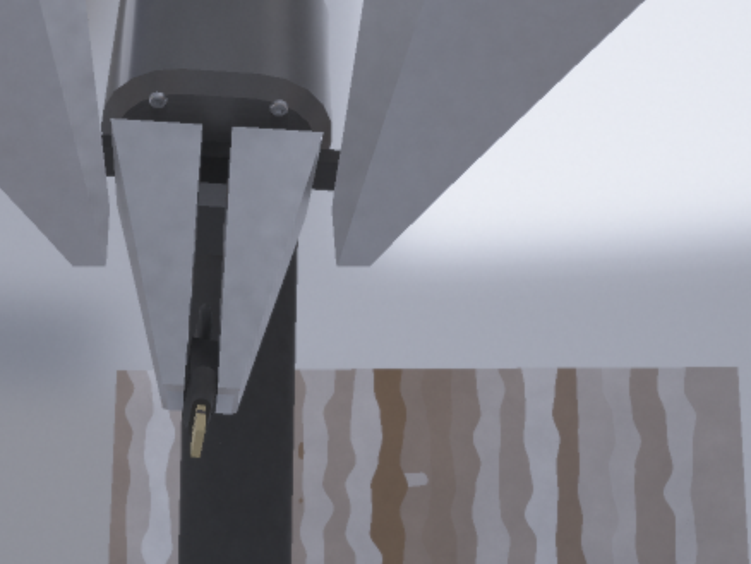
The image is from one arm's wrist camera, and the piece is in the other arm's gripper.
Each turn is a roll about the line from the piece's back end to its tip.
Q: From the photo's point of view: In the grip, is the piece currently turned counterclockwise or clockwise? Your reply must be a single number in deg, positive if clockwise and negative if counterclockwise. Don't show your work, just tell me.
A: 6.6
